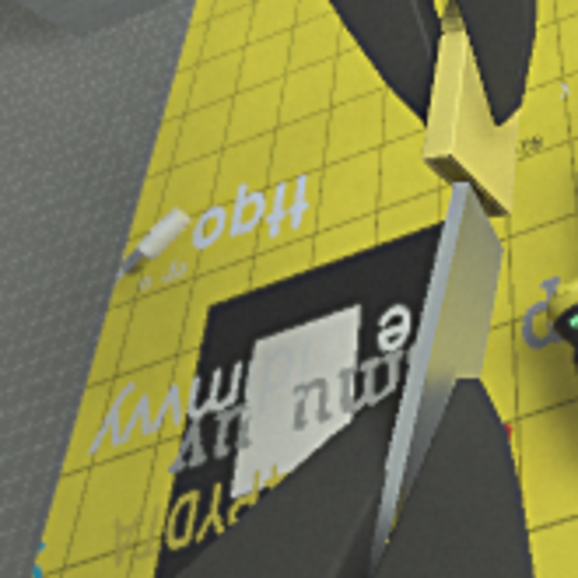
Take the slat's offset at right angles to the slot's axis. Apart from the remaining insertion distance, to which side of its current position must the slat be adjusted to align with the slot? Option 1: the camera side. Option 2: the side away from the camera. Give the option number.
1
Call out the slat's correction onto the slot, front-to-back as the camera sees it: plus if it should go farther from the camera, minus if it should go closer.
-3.5 mm
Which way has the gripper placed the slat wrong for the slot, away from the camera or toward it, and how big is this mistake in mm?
Away from the camera, 3.5 mm.
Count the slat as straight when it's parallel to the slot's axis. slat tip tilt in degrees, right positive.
6
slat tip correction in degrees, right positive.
-6
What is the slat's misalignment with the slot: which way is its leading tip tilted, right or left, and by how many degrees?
Right, 6 degrees
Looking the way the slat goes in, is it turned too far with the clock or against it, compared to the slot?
With it
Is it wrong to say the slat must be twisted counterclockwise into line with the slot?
No
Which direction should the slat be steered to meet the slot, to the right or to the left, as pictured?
It should be steered to the left.
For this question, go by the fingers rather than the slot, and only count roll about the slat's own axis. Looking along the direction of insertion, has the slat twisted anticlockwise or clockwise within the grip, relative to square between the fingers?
anticlockwise
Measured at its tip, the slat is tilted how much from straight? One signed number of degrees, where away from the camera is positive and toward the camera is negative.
+4°
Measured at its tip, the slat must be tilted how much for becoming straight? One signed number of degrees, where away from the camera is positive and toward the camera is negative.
-4°
